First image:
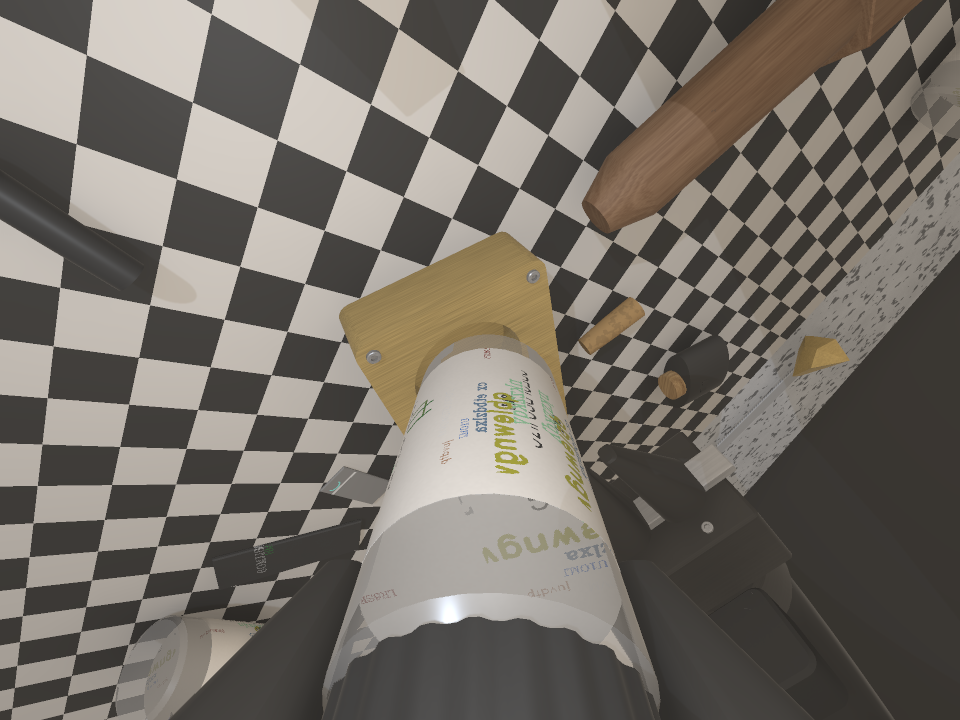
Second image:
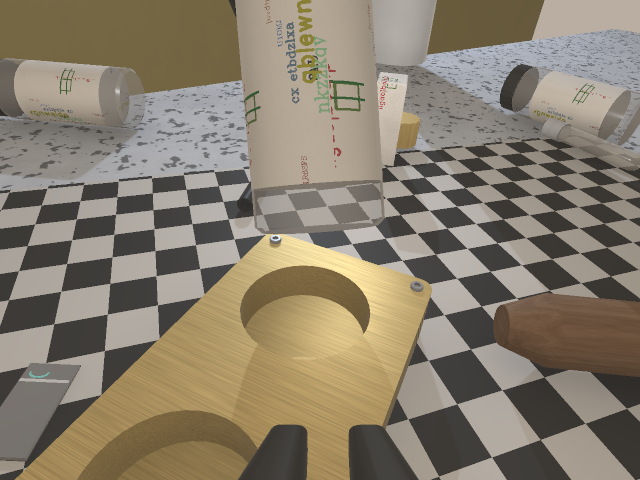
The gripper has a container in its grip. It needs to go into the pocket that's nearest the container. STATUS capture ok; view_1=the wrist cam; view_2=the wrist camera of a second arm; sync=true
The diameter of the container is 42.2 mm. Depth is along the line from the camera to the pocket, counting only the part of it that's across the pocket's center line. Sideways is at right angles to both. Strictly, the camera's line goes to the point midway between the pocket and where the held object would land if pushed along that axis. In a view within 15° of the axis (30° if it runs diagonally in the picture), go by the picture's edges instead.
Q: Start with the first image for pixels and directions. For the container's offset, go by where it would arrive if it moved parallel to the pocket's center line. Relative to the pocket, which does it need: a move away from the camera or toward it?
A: away

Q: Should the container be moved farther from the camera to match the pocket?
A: Yes

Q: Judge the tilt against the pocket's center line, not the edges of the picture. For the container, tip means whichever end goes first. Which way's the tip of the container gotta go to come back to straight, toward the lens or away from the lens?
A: Toward

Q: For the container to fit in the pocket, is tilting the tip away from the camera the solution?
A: No

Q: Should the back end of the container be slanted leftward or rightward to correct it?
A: It should be slanted rightward.

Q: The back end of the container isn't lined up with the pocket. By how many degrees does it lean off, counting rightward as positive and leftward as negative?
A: -15°
